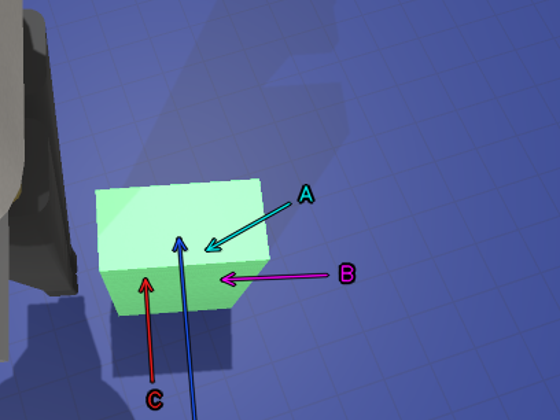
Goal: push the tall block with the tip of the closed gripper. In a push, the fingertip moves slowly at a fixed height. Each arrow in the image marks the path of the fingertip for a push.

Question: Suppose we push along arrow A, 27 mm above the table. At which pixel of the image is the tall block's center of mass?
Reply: [176, 260]

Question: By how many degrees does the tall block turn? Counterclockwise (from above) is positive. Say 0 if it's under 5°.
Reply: 0
